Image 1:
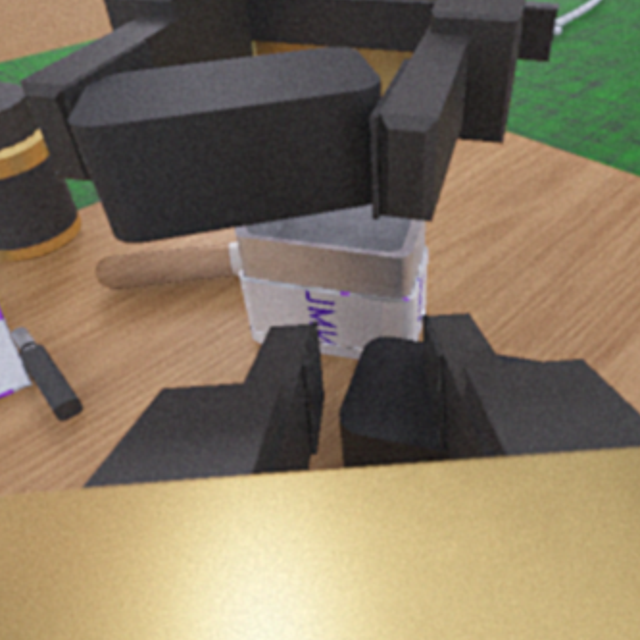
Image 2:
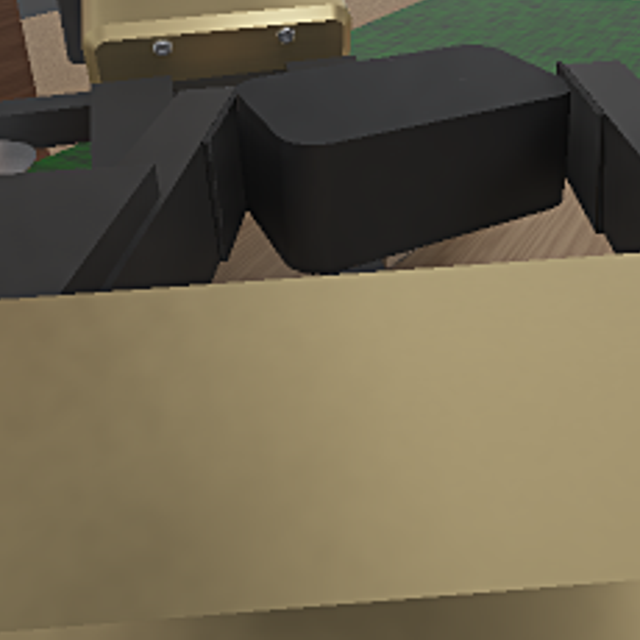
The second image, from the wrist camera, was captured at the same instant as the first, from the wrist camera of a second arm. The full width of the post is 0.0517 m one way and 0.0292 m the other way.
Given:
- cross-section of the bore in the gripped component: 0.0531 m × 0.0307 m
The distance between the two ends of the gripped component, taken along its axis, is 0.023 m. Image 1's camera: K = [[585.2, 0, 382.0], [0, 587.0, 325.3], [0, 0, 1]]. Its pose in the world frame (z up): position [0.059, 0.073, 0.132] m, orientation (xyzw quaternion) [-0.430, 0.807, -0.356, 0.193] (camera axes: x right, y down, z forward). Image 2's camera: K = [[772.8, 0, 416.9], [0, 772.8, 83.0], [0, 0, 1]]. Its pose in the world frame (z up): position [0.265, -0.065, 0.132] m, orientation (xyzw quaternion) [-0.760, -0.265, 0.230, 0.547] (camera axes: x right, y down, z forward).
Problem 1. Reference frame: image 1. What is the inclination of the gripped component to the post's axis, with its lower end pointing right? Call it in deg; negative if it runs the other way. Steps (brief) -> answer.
Lower end at (251, 189)
20 mm back along its center line: (231, 96)
If it were straight, that would be at (236, 98)
The difference has a component of 4.4 px left
At about 5.13 px/mm, that's 4.4 / 5.13 = 0.9 mm
Its back end leans asin(0.9 / 20) = 3° that way, so its lower end points right
Answer: 3
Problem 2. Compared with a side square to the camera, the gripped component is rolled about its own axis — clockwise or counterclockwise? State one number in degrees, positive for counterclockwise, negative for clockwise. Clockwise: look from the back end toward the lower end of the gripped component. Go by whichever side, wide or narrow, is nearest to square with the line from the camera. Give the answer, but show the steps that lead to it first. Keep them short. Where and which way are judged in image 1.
Across its lower end, its midline runs from (119, 210) to (375, 170)
Square to the camera, that would run from (119, 212) to (375, 168)
So it's rolled about 1° clockwise
Answer: -1
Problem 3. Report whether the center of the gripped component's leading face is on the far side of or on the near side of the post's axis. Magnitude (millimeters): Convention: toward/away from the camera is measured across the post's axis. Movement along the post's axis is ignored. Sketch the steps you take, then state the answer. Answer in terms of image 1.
Image 1: lower end at (251, 189), post at (332, 219)
Image 2: lower end at (405, 198), post at (379, 446)
Let g be the gap along the axis, d the offset away from image 1's camera, and s the offset to the right in image 1
s ≈ -19.2 mm
In image 1 it looks 7.4 mm out along the axis: 0.85 g + 0.53 d + 0.03 s = 7.4
In image 2 it looks 42.2 mm out along the axis: 0.74 g - 0.64 d - 0.21 s = 42.2
Solving: g = 27.1 mm, d = -28.3 mm
Answer: Near side, 28.3 mm
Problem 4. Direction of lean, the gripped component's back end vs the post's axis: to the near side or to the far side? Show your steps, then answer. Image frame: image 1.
Lower end at (251, 189)
20 mm back along its center line: (231, 96)
If it were straight, that would be at (236, 98)
The difference has a component of 2.8 px to the far side
At about 1.91 px/mm, that's 2.8 / 1.91 = 1.5 mm
Its back end leans asin(1.5 / 20) = 4° that way, so its lower end points to the near side
Answer: Far side
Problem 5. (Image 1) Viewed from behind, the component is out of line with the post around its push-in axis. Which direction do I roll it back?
Clockwise
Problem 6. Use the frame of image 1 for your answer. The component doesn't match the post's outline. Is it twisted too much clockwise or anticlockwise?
anticlockwise
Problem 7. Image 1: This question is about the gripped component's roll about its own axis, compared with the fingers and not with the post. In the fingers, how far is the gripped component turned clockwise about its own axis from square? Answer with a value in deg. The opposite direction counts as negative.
-27
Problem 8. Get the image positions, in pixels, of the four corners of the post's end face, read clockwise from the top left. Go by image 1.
(267, 185), (428, 203), (410, 259), (229, 235)
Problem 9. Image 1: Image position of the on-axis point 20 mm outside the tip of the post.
(328, 154)
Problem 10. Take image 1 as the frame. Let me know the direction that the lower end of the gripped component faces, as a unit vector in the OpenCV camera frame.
[0.06, 0.78, 0.62]
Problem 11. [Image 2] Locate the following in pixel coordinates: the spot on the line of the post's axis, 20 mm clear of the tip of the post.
(369, 339)
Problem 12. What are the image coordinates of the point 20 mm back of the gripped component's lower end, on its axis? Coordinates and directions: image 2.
(406, 101)
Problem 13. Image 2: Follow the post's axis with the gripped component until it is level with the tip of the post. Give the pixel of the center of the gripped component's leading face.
(414, 320)
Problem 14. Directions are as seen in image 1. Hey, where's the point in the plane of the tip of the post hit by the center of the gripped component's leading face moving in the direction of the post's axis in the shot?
(268, 286)
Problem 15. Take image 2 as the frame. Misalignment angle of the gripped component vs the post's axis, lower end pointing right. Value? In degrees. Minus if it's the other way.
-4
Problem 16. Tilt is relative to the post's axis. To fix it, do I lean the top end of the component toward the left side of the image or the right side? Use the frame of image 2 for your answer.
Left side
